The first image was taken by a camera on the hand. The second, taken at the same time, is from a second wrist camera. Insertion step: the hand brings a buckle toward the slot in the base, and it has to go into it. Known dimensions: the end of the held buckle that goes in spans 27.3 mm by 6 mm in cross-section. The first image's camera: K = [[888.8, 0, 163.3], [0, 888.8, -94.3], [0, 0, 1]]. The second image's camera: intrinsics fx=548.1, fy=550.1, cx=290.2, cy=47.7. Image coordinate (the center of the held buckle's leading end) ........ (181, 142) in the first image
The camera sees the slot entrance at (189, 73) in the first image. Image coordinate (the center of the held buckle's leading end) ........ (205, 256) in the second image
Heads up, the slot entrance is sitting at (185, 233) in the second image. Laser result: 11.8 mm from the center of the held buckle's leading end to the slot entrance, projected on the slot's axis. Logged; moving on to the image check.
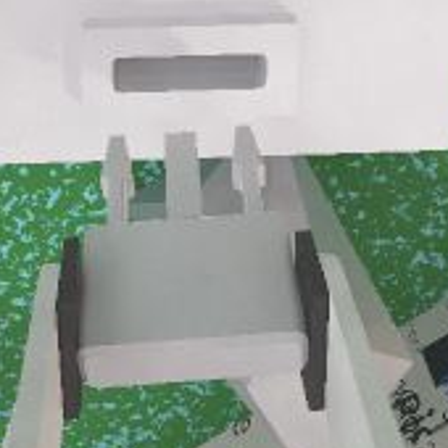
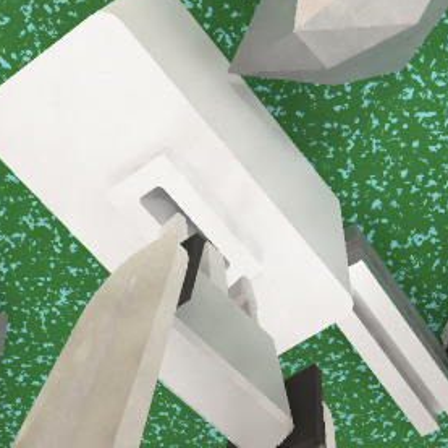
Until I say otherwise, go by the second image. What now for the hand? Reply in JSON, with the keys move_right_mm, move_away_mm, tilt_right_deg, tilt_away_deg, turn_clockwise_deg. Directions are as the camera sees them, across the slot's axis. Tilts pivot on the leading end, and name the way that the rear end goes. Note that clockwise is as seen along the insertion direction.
{"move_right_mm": -6.1, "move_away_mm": 4.3, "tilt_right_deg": -8, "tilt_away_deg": 11, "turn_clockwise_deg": 4}

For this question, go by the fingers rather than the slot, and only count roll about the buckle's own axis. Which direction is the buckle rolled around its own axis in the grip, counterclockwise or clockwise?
counterclockwise
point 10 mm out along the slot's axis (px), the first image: (192, 100)
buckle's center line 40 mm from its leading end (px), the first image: (193, 360)
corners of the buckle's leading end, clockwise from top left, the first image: (109, 135), (250, 124), (251, 149), (113, 160)
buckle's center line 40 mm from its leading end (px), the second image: (213, 390)
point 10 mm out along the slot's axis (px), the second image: (177, 259)
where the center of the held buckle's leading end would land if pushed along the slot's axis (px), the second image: (213, 225)
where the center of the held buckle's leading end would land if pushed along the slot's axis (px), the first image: (178, 107)

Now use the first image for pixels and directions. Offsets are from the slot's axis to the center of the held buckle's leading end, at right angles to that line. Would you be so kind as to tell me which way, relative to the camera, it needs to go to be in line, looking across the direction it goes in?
Toward the camera

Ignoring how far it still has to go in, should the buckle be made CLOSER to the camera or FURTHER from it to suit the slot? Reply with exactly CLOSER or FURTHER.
CLOSER

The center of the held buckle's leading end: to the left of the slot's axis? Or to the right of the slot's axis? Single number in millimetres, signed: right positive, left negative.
-2.7

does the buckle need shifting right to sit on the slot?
yes
